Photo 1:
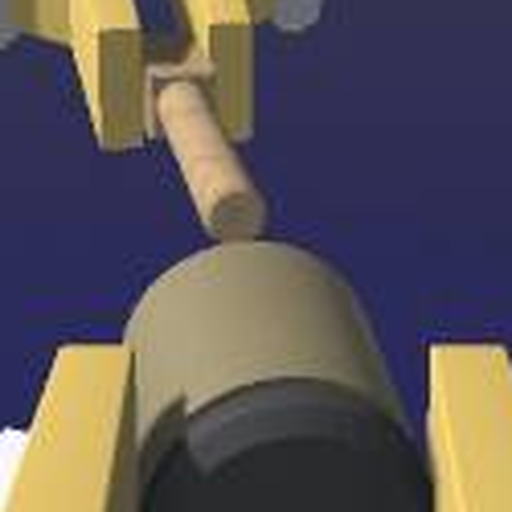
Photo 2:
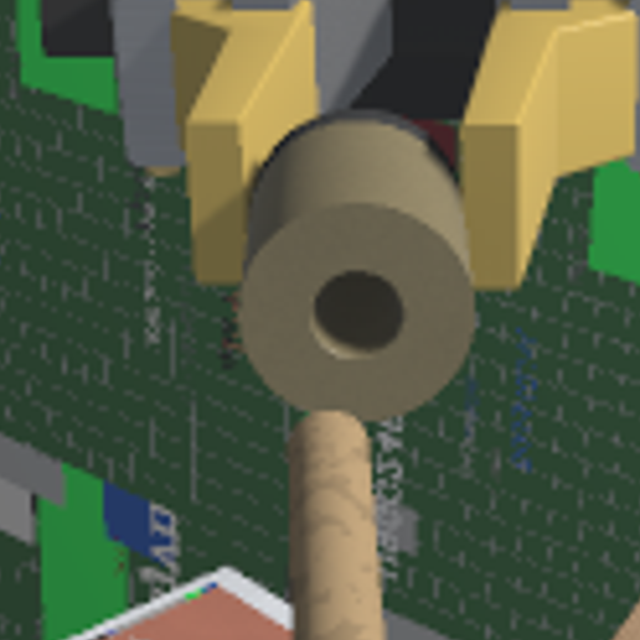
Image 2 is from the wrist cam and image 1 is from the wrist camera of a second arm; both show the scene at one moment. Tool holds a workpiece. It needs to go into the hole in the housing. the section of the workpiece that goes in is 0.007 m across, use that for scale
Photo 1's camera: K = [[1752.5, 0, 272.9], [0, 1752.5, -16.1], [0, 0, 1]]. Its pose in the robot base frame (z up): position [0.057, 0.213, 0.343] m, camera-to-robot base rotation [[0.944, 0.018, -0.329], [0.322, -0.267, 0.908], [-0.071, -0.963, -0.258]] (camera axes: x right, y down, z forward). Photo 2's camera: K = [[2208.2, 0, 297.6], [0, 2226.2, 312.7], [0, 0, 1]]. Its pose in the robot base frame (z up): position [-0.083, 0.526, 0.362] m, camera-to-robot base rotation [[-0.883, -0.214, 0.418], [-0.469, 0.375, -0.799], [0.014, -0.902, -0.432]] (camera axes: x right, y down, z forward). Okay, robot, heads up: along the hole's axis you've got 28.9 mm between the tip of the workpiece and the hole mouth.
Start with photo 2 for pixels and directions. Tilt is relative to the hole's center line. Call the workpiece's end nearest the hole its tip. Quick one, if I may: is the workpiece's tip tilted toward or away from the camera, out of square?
Toward

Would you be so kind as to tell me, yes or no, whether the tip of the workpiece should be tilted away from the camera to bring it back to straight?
Yes
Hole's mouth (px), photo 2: (356, 315)
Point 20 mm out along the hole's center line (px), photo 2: (356, 404)
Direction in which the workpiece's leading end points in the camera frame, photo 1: [0.17, 0.19, -0.97]
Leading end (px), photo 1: (236, 218)
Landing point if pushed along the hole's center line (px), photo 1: (272, 346)
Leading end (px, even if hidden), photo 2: (327, 442)
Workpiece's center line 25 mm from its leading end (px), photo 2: (337, 618)
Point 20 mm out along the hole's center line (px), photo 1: (222, 262)
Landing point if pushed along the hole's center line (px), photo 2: (331, 308)

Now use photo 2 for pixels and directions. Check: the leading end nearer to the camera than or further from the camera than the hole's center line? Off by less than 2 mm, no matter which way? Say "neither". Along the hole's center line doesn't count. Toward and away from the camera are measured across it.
neither

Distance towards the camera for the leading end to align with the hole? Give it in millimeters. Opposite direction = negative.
-0.7
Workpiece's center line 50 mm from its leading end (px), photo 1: (180, 100)
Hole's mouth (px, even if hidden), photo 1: (246, 356)
